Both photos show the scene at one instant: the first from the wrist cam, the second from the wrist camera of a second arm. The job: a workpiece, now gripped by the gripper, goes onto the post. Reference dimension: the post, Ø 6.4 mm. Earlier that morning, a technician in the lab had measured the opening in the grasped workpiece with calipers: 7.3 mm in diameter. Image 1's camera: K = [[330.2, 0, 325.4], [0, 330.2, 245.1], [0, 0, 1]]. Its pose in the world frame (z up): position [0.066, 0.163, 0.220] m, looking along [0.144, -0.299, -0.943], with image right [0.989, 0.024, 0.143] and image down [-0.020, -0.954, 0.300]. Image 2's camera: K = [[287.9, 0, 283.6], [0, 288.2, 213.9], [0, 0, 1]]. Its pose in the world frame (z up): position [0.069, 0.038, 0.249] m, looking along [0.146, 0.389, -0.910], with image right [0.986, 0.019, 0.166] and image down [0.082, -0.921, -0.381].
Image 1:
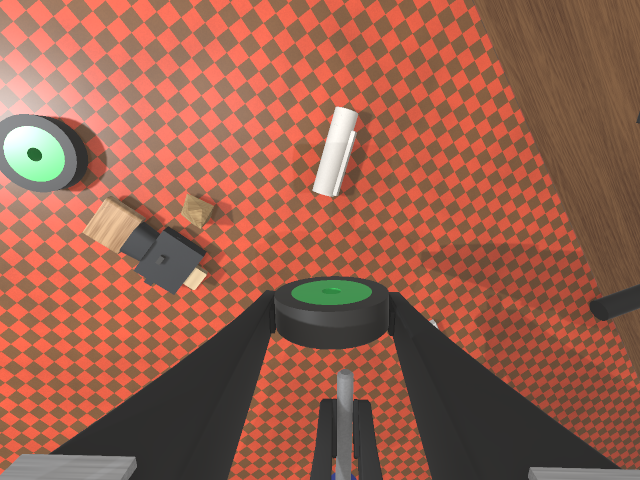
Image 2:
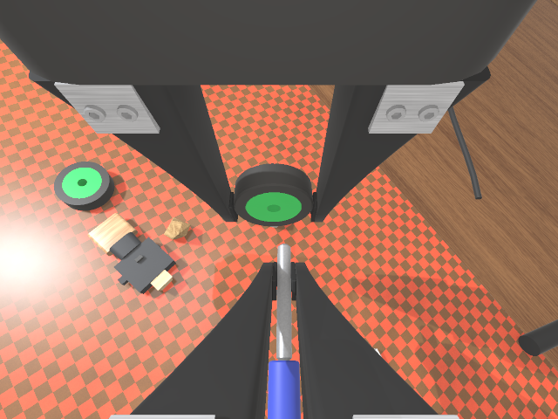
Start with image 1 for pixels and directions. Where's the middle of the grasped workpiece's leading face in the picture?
[332, 323]
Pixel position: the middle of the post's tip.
[345, 371]
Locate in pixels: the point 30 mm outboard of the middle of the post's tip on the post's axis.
[347, 297]
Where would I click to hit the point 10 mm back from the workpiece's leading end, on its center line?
[331, 298]
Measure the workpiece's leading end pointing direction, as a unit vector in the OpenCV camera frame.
[0.02, 0.99, 0.17]
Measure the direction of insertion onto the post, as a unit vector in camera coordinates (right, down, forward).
[-0.01, 0.98, 0.19]
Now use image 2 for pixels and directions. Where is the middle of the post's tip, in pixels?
[284, 245]
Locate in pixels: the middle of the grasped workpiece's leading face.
[273, 208]
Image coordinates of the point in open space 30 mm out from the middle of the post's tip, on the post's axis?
[284, 193]
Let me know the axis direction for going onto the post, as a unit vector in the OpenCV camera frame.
[0.00, 0.87, -0.49]
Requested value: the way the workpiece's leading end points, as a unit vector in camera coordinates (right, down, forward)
[0.03, 0.86, -0.51]
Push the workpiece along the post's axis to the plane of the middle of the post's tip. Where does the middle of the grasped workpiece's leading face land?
[273, 244]
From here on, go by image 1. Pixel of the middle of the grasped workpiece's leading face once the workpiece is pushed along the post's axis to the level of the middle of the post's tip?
[331, 373]
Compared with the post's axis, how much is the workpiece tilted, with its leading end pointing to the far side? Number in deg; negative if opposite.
-1.1
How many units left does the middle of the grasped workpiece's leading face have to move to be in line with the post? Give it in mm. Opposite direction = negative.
-5
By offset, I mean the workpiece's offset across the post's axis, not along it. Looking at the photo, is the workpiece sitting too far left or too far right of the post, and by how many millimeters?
Too far left, 5 mm
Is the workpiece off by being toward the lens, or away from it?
Toward the lens, 1 mm.
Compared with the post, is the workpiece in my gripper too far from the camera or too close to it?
It's too close to the camera.
